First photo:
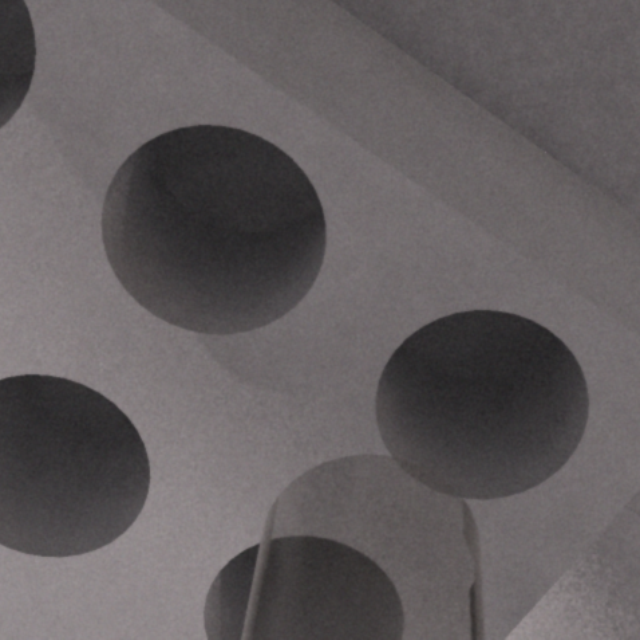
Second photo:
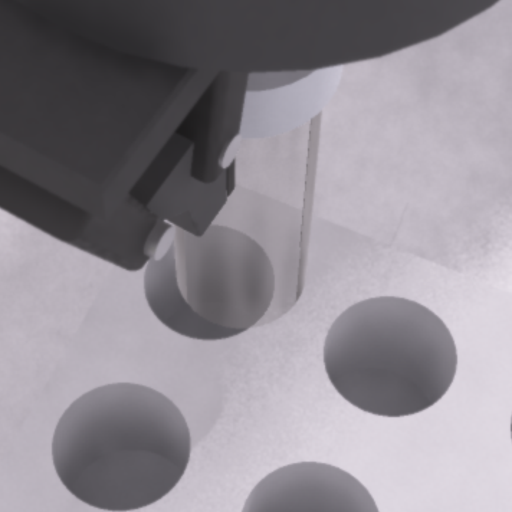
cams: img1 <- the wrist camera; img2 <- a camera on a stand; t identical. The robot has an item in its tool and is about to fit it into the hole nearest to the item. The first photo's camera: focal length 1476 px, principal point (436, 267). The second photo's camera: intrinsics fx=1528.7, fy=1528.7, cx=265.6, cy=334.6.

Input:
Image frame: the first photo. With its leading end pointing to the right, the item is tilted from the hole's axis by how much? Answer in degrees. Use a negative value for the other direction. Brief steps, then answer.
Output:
Leading end at (371, 544)
10 mm back along its center line: (367, 604)
If it were straight, that would be at (367, 604)
The difference has a component of 0.0 px to the right
At about 10.67 px/mm, that's 0.0 / 10.67 = 0.0 mm
Its rear end leans asin(0.0 / 10) = 0° that way
So: 0
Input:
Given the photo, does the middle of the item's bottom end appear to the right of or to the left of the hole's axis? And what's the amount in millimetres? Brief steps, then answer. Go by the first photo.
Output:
Leading end at (371, 544), hole at (482, 407)
Gap along the axis ≈ 22.4 mm
Pushed straight in, it lands at (379, 434)
Its miss has a component of 102.5 px to the left
Scale that way ≈ 8.81 px/mm
Offset = 102.5 / 8.81 = 11.6 mm
So: Left, 11.6 mm
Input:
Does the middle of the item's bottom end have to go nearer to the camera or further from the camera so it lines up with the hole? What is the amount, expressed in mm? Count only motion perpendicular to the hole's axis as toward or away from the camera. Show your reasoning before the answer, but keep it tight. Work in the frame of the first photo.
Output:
The first photo: leading end at (371, 544), hole at (482, 407)
The second photo: leading end at (241, 273), hole at (209, 281)
Let g be the gap along the axis, d the offset away from the first photo's camera, and s the offset to the right in the first photo
s ≈ -11.6 mm
In the first photo it looks 13.0 mm out along the axis: 0.47 g + 0.88 d + 0.06 s = 13.0
In the second photo it looks 5.4 mm across the axis (right is positive): 0.99 d - 0.16 s = 5.4
Solving: g = 22.4 mm, d = 3.6 mm
So: Nearer, 3.6 mm
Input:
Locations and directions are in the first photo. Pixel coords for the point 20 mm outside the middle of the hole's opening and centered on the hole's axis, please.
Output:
(487, 502)
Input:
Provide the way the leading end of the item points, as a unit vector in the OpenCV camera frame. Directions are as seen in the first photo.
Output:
[0.00, -0.39, 0.92]
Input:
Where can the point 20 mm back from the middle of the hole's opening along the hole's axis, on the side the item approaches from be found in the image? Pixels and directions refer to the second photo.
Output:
(208, 225)
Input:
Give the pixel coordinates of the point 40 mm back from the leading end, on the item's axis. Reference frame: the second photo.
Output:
(243, 138)
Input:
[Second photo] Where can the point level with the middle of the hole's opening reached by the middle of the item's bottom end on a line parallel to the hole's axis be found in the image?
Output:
(240, 333)
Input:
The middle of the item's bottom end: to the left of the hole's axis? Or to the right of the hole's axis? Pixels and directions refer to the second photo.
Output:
Right
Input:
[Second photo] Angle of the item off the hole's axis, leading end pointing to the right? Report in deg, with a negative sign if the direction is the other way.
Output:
0
